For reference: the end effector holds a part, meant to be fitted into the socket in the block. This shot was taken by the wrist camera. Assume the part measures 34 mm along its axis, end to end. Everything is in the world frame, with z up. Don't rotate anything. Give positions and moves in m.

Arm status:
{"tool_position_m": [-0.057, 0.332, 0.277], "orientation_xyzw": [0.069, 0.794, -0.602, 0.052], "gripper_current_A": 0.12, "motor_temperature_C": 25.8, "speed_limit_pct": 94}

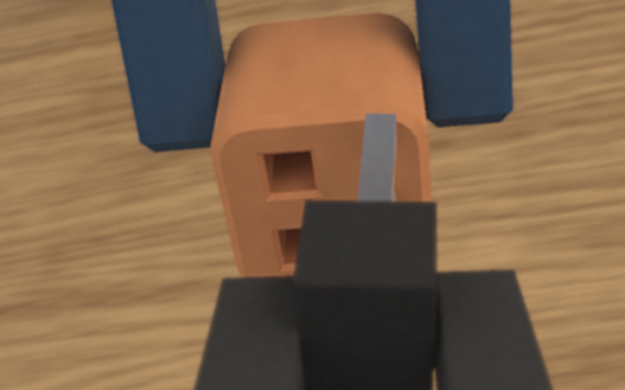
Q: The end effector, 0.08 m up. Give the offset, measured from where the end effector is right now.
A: [0.000, 0.000, 0.080]
